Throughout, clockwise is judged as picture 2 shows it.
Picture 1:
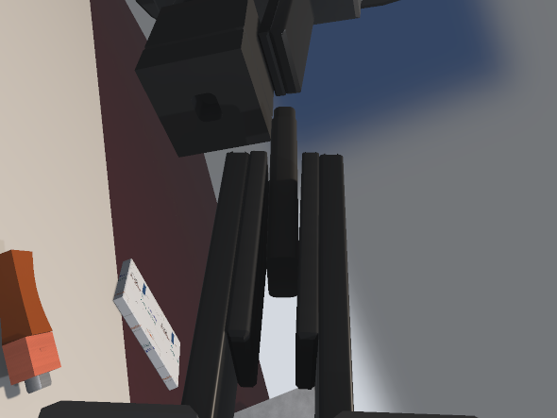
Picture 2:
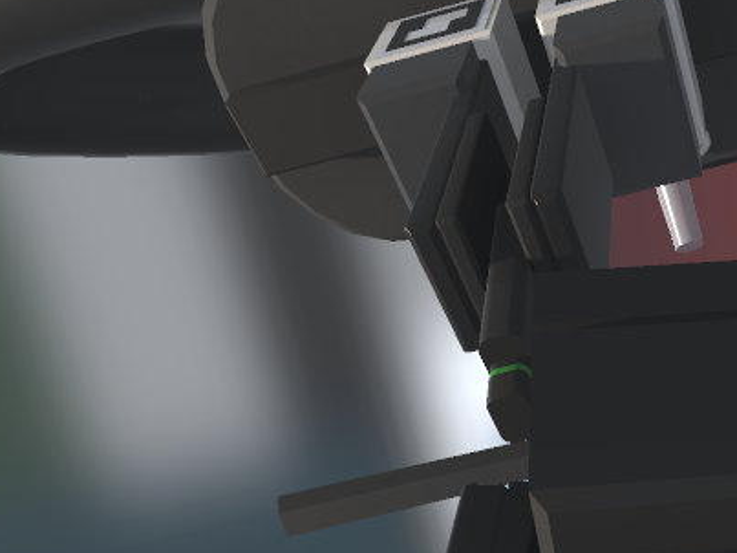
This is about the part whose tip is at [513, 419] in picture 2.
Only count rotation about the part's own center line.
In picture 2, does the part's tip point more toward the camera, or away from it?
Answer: toward
